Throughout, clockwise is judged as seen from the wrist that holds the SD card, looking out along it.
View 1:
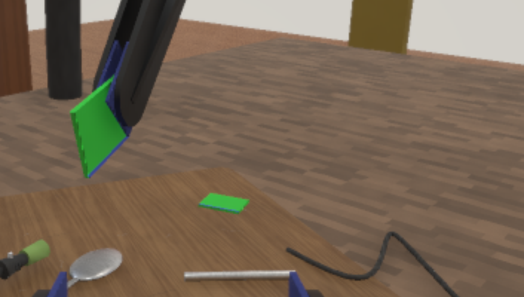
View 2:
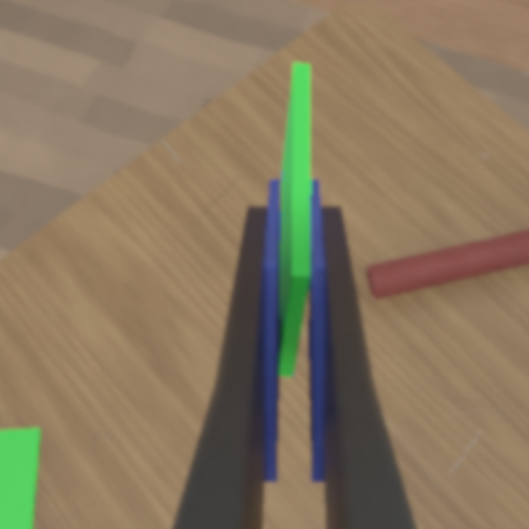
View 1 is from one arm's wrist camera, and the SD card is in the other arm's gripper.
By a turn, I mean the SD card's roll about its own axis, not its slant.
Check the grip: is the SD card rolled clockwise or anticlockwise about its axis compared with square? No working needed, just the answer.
Clockwise

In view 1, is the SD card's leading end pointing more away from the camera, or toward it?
Toward
